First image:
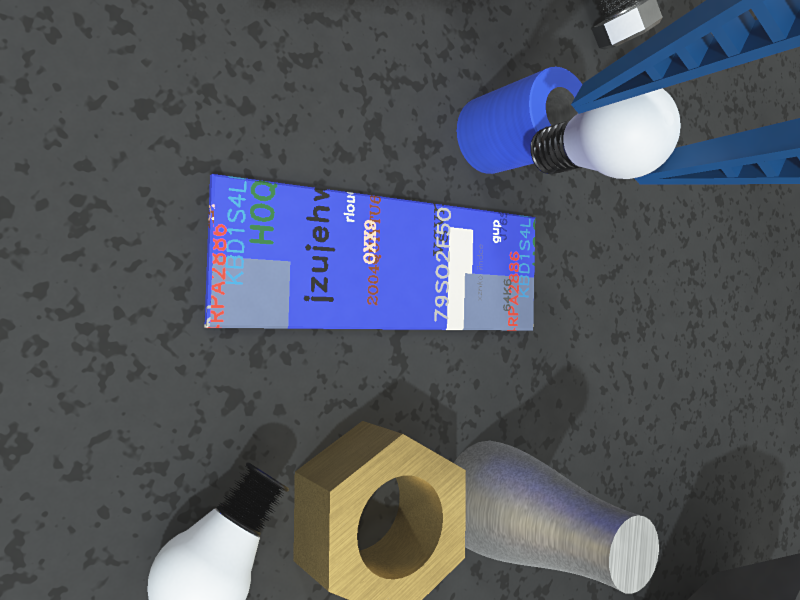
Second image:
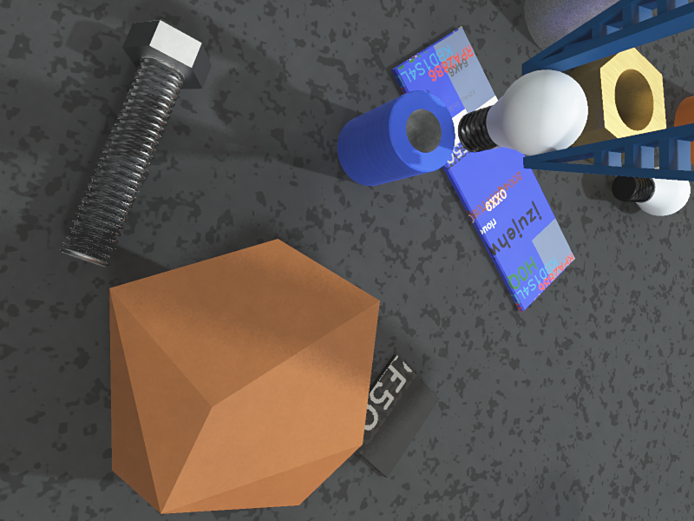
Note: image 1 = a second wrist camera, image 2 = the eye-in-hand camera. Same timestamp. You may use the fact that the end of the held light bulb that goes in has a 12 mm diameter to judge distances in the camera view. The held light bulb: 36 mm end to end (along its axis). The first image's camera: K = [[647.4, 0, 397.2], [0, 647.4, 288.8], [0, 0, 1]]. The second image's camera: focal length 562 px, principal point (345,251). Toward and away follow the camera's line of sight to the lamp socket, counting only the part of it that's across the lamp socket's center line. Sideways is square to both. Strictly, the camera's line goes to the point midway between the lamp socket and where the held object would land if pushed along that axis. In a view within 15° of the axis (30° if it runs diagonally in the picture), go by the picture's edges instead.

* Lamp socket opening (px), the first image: (562,110)
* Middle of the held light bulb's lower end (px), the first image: (546,151)
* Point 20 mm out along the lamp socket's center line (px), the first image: (625,89)
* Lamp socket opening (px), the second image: (424,130)
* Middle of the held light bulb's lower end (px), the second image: (471,132)
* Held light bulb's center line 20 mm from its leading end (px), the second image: (525,118)
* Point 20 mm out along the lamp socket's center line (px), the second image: (471,113)
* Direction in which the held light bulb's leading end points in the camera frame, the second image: [-0.50, 0.01, 0.87]
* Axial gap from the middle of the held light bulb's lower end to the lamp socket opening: 2.8 mm
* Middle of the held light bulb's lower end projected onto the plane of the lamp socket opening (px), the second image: (465,134)
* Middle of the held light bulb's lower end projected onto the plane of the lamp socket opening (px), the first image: (539,153)

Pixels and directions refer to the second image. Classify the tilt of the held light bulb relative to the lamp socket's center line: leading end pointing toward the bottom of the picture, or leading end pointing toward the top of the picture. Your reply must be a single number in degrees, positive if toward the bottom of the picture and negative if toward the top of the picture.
-1.8

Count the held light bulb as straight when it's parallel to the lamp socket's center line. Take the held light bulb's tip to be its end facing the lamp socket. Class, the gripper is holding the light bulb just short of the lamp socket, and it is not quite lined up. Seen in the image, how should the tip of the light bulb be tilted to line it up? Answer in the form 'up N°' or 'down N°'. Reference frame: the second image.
down 1.8°

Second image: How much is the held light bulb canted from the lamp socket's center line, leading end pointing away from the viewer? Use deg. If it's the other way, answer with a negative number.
-1.0

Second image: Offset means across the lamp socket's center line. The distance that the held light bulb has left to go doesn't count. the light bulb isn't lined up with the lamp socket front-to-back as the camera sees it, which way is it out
back, away from the camera

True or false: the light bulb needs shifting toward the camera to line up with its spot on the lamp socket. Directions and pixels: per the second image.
True

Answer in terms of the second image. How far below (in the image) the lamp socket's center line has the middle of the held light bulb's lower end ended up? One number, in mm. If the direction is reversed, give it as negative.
4.9

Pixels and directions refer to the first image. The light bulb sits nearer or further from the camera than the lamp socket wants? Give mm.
Nearer, 12.3 mm.
